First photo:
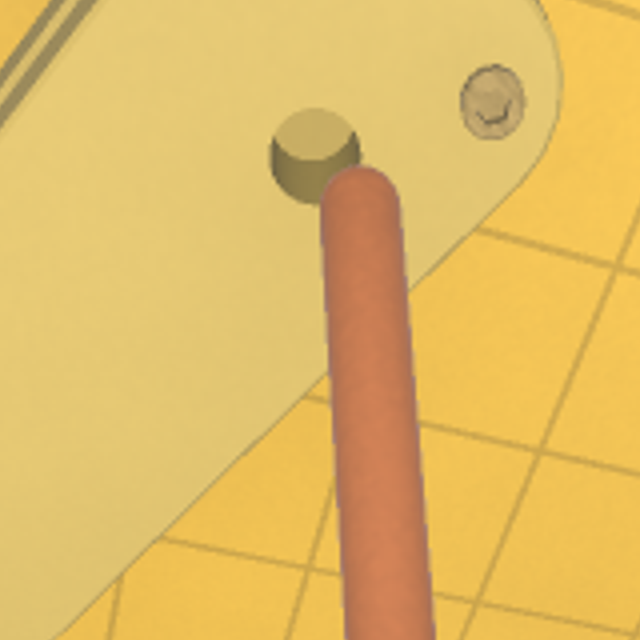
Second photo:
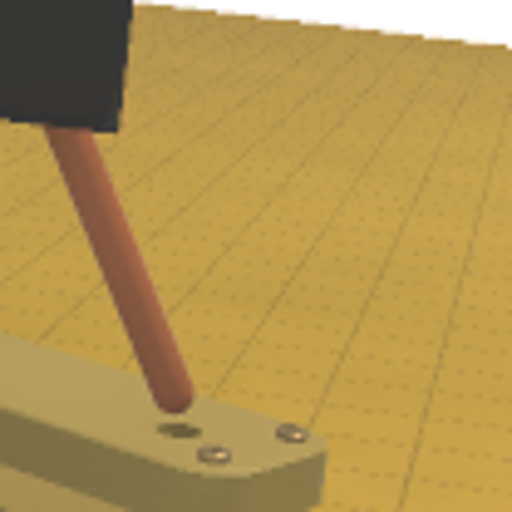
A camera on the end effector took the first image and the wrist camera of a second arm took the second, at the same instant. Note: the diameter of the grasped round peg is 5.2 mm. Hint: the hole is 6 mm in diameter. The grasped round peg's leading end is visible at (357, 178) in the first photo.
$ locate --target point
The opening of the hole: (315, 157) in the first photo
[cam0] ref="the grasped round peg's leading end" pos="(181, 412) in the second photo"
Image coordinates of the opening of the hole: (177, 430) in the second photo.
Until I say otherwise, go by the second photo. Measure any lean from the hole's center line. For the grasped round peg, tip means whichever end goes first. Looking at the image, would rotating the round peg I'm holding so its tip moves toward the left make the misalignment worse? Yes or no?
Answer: No
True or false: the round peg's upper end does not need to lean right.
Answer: false
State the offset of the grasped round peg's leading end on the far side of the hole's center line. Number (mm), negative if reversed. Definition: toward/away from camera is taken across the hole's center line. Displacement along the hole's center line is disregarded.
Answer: -3
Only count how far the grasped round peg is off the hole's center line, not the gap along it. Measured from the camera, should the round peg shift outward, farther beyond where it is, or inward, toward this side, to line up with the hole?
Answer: Outward
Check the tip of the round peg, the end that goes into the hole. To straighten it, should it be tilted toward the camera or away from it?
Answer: Toward the camera
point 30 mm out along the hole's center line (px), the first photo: (337, 391)
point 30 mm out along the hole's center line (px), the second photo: (199, 192)
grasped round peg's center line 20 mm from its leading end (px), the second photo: (121, 264)
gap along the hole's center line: 3 mm
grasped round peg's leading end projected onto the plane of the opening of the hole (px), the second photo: (179, 436)
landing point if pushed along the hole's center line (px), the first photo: (355, 158)
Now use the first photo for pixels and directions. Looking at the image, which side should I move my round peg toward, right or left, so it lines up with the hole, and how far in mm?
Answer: Left, 3 mm
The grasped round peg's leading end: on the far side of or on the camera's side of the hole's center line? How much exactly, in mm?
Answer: 0 mm
